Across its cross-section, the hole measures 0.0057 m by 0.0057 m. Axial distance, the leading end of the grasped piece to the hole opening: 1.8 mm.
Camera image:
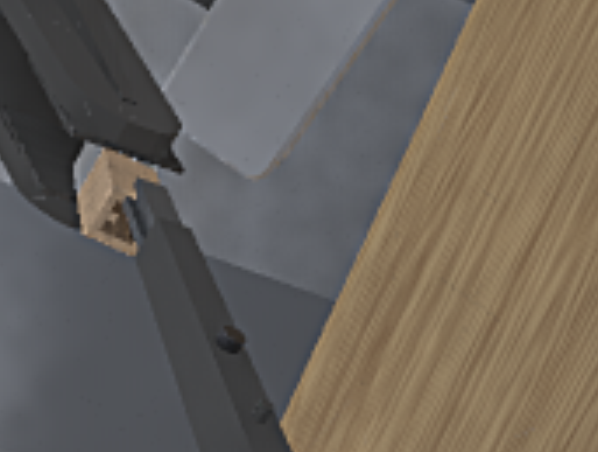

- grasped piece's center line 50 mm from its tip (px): (232, 420)
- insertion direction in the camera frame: [-0.06, -0.59, 0.80]
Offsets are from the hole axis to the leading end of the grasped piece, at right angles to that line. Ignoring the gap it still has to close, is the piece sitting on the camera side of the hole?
Yes
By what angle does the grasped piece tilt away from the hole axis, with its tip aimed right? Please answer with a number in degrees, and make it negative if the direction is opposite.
-4
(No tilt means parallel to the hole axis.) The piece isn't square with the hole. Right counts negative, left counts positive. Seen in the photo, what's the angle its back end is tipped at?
-4°
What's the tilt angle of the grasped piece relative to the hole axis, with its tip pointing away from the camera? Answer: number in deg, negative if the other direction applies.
-6
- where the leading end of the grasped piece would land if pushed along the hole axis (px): (142, 189)
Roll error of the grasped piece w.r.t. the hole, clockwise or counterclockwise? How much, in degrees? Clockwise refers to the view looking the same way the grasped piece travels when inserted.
Can't tell exactly from this view: somewhere between 12° clockwise and 16° counterclockwise. I'd look again from closer, or from another side.
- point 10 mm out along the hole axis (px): (131, 255)
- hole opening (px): (124, 222)
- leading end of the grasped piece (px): (143, 194)
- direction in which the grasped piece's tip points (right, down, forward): [-0.16, -0.66, 0.74]
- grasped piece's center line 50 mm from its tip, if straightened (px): (193, 392)
